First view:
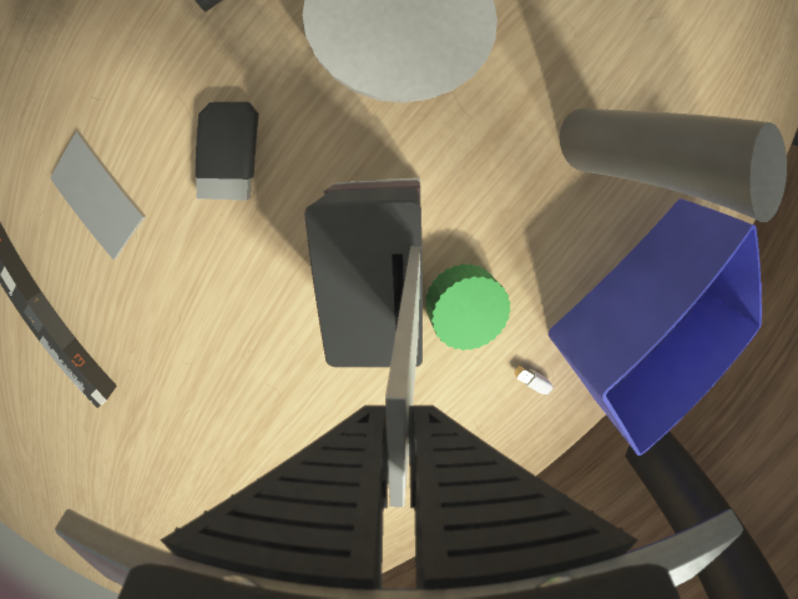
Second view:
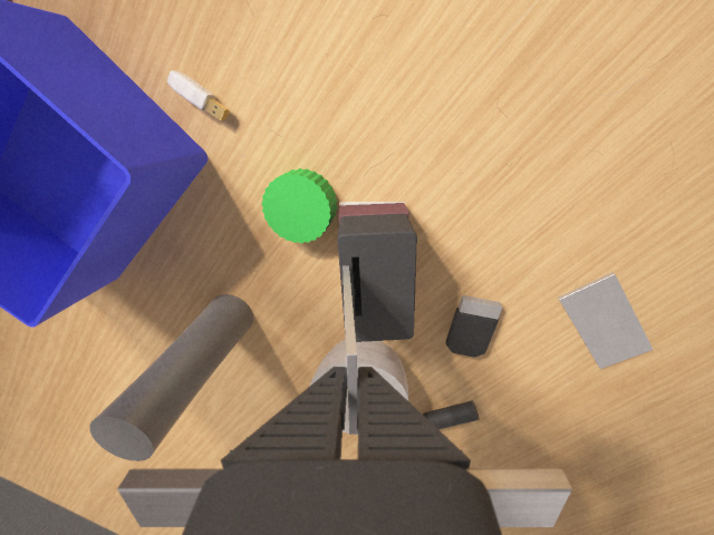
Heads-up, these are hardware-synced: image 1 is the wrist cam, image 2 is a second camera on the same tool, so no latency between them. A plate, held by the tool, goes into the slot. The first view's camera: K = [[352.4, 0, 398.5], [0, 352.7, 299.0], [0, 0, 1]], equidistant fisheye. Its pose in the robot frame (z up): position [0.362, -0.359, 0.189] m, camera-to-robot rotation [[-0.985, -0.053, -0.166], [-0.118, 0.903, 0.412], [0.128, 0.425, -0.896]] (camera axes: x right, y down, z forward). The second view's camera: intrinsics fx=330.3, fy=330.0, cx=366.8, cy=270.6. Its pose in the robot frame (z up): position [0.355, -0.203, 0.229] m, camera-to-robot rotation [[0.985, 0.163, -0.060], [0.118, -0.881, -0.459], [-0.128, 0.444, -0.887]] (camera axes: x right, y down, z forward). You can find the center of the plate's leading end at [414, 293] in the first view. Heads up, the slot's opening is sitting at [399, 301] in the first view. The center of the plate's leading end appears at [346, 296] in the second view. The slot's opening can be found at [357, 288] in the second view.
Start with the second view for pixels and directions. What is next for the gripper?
Tilt the plate's back end 3° left and 2° farther from the camera, pivoting on its tip. Twist it 2° counterclockwise, as seen from its back end. Move the plate 5.9 mm right and 4.5 mm closer to the camera. Then push it straight in.
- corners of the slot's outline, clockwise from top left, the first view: [392, 254], [402, 253], [405, 343], [396, 343]
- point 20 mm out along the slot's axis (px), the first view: [397, 326]
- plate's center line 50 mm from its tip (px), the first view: [405, 378]
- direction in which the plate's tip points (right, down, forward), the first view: [0.09, -0.46, 0.88]
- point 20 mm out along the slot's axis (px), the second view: [357, 306]
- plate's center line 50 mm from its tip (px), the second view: [350, 349]
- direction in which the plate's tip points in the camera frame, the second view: [-0.09, -0.41, 0.91]
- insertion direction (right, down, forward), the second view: [-0.04, -0.44, 0.90]
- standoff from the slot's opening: 2.0 mm
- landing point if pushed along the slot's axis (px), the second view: [346, 294]
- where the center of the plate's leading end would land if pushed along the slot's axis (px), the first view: [414, 291]
